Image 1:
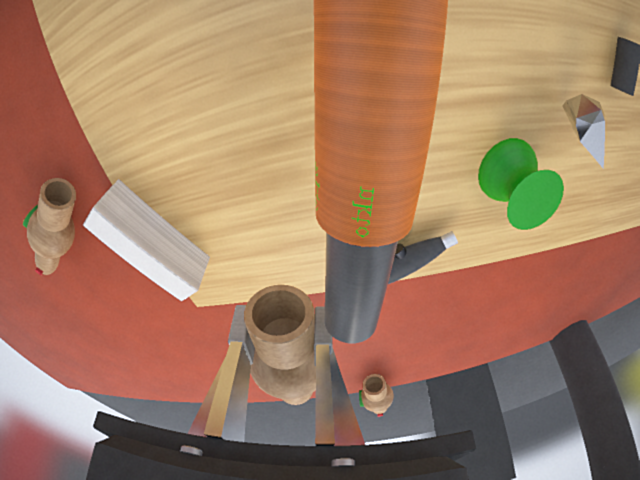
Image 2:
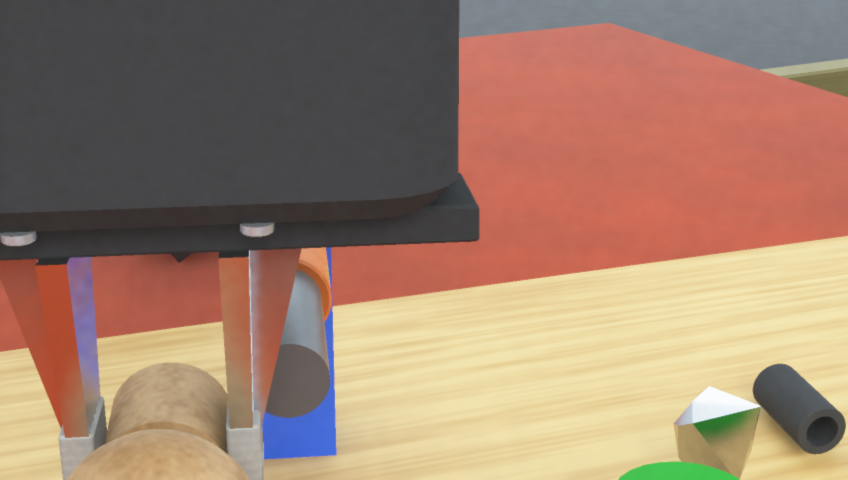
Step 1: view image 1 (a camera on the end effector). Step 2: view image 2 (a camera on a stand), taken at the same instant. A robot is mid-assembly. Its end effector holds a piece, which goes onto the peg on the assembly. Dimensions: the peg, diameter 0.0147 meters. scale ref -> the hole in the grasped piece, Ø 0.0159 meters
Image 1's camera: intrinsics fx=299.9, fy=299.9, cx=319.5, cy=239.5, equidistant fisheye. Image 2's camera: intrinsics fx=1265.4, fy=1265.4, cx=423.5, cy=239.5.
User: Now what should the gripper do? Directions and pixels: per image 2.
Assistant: Swing the piece's tail end 3 degrees toward the camera, pivoting on its leading end. Shift the piece 0.0202 m right and 0.0062 m toward the camera. Then slide it straight on.
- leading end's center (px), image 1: (278, 311)
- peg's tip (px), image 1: (350, 320)
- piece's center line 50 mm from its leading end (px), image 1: (291, 372)
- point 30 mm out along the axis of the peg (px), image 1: (344, 366)
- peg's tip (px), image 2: (288, 381)
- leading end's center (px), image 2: (172, 413)
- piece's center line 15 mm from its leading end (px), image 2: (166, 460)
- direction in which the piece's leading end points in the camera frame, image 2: [-0.12, -0.40, 0.91]
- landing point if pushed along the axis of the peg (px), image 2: (172, 408)
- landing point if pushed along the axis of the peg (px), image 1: (277, 308)
